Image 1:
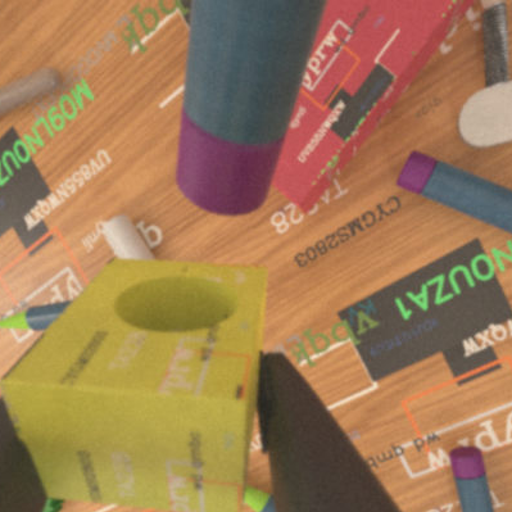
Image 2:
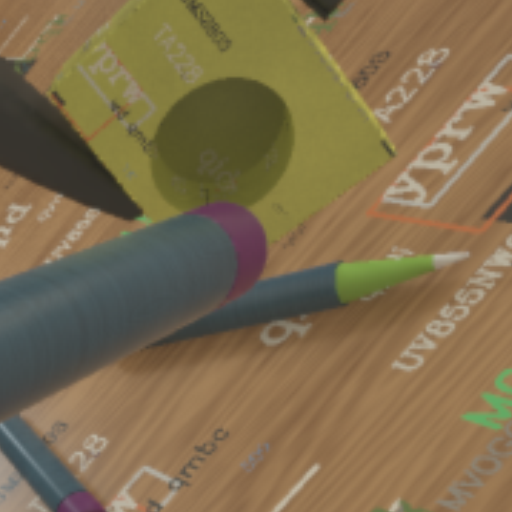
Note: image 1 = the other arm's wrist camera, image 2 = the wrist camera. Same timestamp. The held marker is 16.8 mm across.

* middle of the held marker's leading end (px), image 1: [221, 187]
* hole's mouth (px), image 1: [177, 301]
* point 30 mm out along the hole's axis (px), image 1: [162, 113]
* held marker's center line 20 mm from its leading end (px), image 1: [246, 63]
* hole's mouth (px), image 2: [220, 150]
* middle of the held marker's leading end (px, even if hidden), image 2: [219, 252]
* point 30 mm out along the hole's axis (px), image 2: [224, 199]
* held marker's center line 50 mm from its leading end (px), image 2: [70, 318]
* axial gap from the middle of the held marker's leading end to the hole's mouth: 17.9 mm
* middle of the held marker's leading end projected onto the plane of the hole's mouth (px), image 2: [217, 220]
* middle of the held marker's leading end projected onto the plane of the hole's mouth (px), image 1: [222, 281]
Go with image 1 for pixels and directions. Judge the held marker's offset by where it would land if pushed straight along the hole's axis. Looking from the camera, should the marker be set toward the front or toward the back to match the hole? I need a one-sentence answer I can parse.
It should be set toward the front.
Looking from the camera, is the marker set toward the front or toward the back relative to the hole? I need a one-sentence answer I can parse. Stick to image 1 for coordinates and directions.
It is set toward the back.
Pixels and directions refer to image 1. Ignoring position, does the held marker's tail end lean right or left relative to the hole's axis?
right
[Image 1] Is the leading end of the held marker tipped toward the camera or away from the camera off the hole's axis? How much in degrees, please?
away, 24°
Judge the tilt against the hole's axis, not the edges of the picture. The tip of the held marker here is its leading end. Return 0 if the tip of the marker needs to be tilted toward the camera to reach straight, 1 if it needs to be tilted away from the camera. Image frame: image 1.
0
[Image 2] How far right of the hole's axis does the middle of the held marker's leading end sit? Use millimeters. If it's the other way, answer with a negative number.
-1.3
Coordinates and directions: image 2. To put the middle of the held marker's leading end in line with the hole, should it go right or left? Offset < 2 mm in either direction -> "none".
none
